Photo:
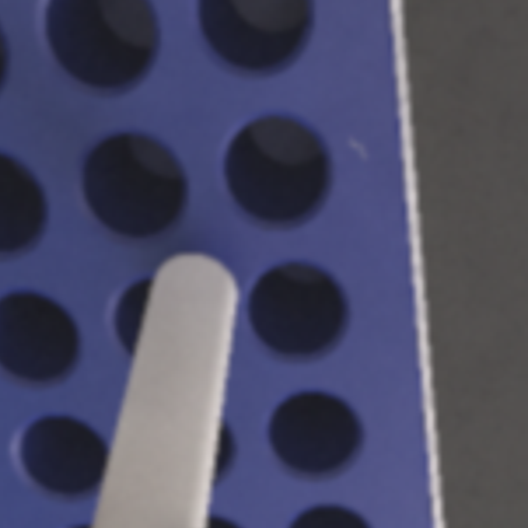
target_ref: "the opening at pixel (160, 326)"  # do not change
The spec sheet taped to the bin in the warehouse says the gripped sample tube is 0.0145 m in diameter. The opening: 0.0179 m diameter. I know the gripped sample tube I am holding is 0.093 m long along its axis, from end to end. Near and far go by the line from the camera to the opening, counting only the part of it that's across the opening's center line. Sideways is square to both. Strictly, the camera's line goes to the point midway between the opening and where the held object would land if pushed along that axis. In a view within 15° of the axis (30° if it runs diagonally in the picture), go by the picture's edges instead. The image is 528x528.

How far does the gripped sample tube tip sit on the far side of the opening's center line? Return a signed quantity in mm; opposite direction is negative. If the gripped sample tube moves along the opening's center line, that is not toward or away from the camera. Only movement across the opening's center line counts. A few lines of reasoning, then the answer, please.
Tip at (195, 289), opening at (160, 326)
Gap along the axis ≈ 5.1 mm
Pushed straight in, it lands at (199, 279)
Its miss has a component of 58.8 px to the near side
Scale that way ≈ 5.1 px/mm
Offset = 58.8 / 5.1 = 11.5 mm
So: -11.5
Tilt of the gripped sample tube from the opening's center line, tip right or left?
Left
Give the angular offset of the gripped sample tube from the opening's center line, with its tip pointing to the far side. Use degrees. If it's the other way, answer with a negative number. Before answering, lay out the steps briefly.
If it were straight, the gripped sample tube would be seen about 22° from end-on
It's seen about 29° from end-on
Its tail end leans 29 - 22 = 7° to the far side, so its tip points to the near side
So: -7
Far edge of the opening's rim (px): (143, 366)
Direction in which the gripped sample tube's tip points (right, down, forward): [0.01, -0.67, 0.74]
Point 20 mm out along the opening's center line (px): (140, 369)
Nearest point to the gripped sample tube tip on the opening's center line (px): (155, 336)
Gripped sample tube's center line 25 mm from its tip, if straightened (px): (173, 343)
